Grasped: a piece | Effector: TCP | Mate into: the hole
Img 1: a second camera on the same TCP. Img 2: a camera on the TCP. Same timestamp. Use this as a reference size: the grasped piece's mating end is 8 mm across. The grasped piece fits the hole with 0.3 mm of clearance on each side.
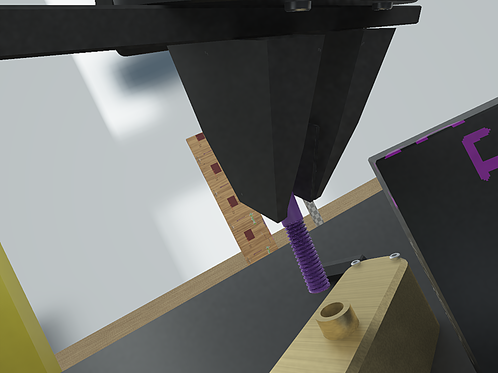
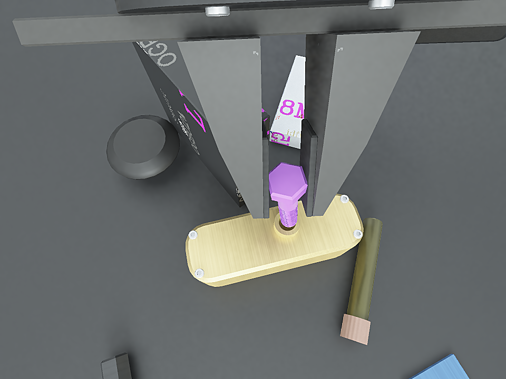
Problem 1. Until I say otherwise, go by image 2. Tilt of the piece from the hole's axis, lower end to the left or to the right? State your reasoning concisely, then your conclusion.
Lower end at (288,219)
30 mm back along its center line: (287,197)
If it were straight, that would be at (296,197)
The difference has a component of 8.2 px to the left
At about 2.66 px/mm, that's 8.2 / 2.66 = 3.1 mm
Its upper end leans asin(3.1 / 30) = 6° that way, so its lower end points to the right
Final answer: right
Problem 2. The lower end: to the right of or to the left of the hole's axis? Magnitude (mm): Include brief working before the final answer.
Lower end at (288,219), hole at (287,222)
Gap along the axis ≈ 8.0 mm
Pushed straight in, it lands at (287,223)
Its miss has a component of 0.5 px to the right
Scale that way ≈ 2.03 px/mm
Offset = 0.5 / 2.03 = 0.2 mm
Final answer: right, 0.2 mm
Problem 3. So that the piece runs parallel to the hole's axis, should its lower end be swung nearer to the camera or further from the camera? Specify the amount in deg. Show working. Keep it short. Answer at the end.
Lower end at (288,219)
30 mm back along its center line: (287,197)
If it were straight, that would be at (296,197)
The difference has a component of 3.0 px nearer to the camera
At about 2.46 px/mm, that's 3.0 / 2.46 = 1.2 mm
Its upper end leans asin(1.2 / 30) = 2° that way, so its lower end points further from the camera
Final answer: nearer, 2°
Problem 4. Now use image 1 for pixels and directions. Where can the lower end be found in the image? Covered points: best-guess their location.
(319,288)
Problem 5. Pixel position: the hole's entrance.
(331,309)
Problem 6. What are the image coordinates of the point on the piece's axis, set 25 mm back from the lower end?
(292,221)
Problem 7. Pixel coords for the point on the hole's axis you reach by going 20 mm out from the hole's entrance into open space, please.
(305,257)
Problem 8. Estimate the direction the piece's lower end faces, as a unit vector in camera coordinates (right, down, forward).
[0.36, 0.93, -0.08]
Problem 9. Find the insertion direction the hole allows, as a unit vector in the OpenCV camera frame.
[0.45, 0.89, -0.02]
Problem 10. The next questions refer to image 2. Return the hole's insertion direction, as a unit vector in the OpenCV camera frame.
[0.02, 0.38, 0.93]
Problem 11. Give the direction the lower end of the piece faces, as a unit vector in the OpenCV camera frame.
[0.13, 0.37, 0.92]
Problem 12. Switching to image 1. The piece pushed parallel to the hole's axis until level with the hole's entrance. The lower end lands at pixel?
(330,309)
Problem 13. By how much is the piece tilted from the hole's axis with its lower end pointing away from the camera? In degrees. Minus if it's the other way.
-4
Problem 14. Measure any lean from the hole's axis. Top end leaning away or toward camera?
away
